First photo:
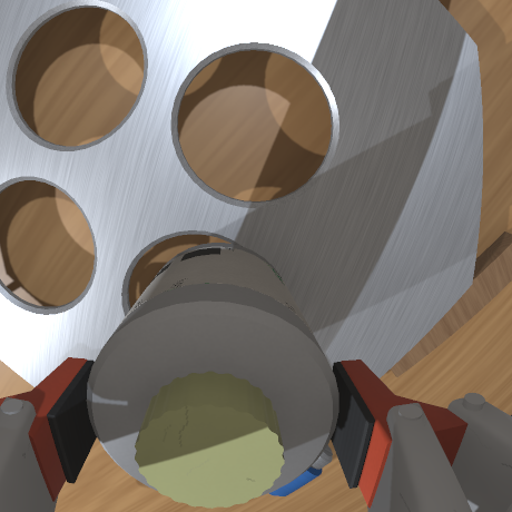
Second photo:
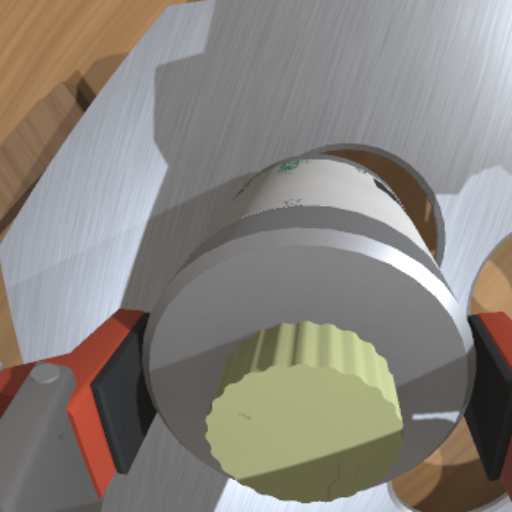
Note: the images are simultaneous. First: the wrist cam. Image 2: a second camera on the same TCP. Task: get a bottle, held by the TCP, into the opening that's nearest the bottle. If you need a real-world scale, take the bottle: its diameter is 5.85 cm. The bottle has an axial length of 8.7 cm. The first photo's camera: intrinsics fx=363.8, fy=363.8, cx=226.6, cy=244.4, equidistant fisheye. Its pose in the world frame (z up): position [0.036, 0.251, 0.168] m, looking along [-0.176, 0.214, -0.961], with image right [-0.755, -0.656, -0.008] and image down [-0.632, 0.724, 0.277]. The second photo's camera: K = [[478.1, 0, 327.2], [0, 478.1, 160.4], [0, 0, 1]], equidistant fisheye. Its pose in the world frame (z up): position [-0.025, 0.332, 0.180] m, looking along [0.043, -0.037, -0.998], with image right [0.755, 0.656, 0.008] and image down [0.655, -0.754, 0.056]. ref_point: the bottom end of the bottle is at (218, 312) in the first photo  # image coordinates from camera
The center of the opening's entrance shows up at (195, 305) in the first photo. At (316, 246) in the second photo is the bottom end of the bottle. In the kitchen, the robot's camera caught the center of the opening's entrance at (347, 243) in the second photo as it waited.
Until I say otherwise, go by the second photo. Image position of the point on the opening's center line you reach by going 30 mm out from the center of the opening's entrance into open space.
(352, 269)

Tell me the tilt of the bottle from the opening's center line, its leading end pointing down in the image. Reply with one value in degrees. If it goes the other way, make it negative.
-6

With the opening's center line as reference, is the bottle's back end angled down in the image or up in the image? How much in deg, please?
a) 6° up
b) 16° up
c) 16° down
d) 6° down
d

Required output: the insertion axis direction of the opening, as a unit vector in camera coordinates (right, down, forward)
[-0.01, -0.06, 1.00]

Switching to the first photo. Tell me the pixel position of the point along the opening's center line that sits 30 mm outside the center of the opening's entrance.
(188, 341)

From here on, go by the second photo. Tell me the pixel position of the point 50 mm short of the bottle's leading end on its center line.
(311, 324)

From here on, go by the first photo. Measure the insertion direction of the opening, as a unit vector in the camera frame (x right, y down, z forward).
[0.01, -0.28, 0.96]

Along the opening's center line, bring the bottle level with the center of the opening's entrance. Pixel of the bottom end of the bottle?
(218, 306)

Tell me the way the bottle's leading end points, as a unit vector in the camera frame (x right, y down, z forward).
[0.00, -0.17, 0.99]

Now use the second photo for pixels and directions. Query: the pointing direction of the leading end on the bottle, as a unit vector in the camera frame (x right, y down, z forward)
[0.00, -0.17, 0.99]

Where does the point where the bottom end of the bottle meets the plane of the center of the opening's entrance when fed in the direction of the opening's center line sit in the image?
(316, 242)

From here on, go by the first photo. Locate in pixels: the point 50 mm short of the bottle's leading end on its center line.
(214, 372)

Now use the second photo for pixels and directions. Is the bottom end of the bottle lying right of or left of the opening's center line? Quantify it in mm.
Left, 9.8 mm

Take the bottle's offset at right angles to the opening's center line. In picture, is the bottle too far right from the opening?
No
